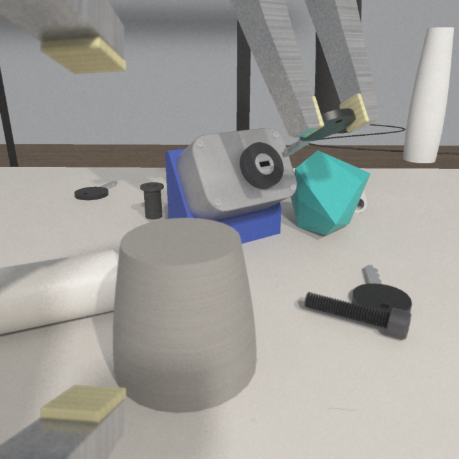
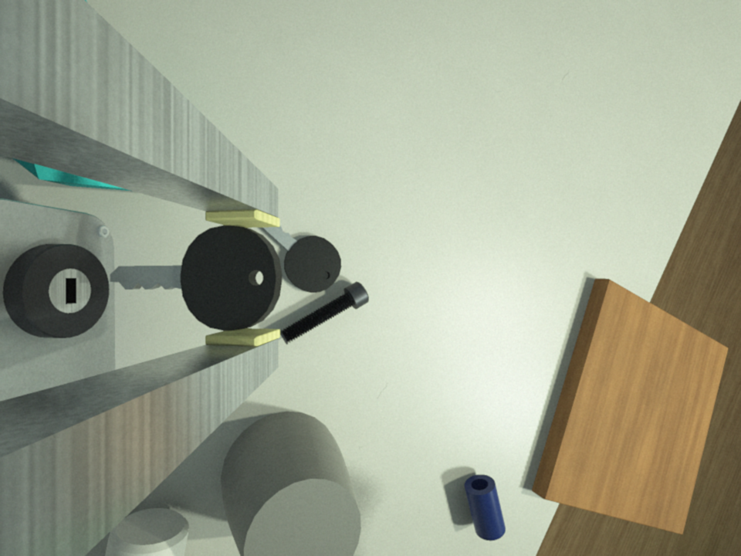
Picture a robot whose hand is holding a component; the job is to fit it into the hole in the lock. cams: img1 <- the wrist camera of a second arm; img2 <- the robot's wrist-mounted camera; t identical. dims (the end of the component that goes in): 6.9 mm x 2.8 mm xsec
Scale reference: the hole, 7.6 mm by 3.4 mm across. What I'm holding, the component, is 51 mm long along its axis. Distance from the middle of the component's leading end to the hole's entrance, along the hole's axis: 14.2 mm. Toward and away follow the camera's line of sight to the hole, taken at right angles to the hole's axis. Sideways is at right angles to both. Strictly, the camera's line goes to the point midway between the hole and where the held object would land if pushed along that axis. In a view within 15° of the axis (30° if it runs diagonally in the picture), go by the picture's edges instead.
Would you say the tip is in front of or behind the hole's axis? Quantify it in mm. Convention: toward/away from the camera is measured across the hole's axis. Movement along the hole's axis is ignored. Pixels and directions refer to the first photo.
behind, 3.3 mm

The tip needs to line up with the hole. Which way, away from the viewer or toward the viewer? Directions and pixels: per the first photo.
toward
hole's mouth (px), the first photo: (264, 163)
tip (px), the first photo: (283, 154)
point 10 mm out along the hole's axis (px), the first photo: (274, 157)
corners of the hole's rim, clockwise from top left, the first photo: (258, 162), (268, 160), (270, 165), (260, 167)
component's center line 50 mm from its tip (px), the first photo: (344, 113)
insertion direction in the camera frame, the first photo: [-0.47, 0.23, 0.85]
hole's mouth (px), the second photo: (70, 290)
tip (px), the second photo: (113, 278)
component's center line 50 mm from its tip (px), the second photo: (275, 277)
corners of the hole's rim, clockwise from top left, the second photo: (65, 278), (76, 277), (76, 303), (65, 304)
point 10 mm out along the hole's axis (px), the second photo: (100, 291)
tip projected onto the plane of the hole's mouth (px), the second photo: (72, 278)
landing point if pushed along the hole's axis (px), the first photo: (269, 163)
